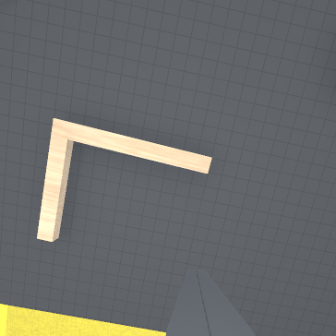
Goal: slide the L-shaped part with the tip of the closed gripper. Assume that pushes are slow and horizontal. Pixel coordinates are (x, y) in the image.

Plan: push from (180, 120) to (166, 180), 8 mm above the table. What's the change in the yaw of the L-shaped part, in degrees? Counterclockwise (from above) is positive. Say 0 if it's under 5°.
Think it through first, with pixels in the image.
In the image, it goes mostly down.
The center of mass is at (101, 164).
The push's line passes right of the center of mass.
Pushing down, right of the center of mass, turns it clockwise.
Answer: -20
